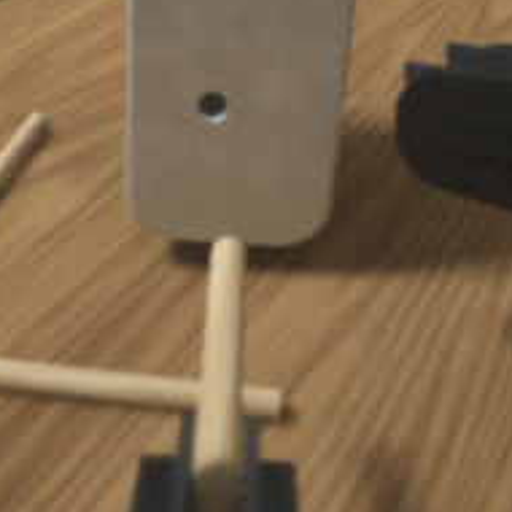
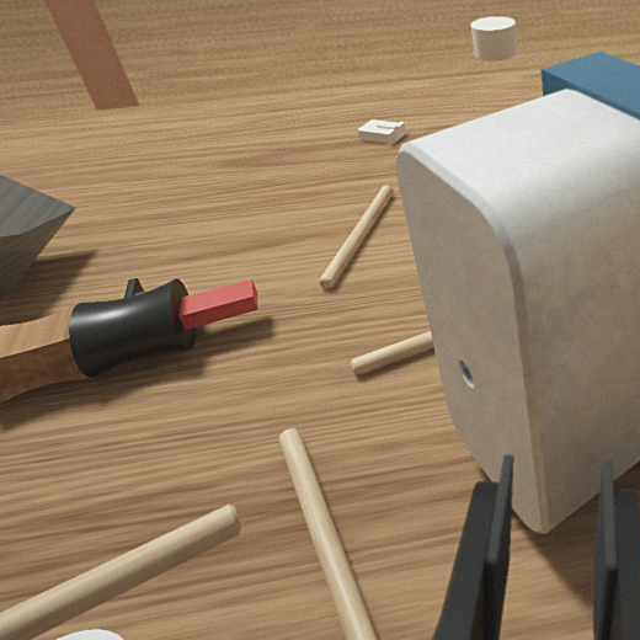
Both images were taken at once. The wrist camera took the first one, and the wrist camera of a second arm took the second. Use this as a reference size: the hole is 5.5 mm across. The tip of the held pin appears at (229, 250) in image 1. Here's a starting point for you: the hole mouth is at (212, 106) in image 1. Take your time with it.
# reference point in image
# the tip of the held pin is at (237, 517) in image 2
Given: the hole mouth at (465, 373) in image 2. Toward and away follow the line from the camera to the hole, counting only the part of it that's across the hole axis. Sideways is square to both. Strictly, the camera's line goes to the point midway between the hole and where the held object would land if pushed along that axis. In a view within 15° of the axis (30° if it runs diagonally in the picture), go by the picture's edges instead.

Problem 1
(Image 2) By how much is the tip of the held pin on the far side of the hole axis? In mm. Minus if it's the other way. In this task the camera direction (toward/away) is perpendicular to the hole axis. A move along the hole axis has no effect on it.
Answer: -5.1
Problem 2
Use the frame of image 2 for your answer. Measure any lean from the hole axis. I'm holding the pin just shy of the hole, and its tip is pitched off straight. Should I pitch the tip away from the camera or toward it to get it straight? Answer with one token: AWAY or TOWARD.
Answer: TOWARD
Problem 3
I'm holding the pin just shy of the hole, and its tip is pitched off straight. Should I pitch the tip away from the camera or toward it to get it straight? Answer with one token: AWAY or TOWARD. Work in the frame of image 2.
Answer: TOWARD
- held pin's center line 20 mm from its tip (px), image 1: (224, 338)
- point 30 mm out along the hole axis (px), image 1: (201, 206)
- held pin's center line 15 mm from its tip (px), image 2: (121, 574)
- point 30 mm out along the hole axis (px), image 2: (314, 459)
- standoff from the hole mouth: 43.1 mm
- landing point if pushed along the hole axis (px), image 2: (476, 379)
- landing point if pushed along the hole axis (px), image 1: (239, 96)
